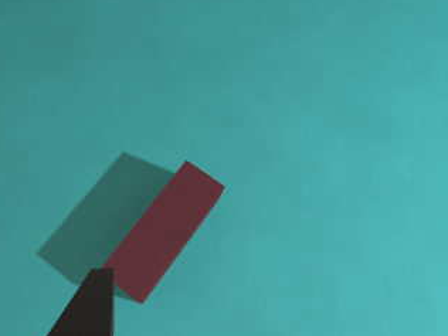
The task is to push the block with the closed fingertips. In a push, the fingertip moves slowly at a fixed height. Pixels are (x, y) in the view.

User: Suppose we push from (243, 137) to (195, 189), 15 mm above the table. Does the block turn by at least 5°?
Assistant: No.
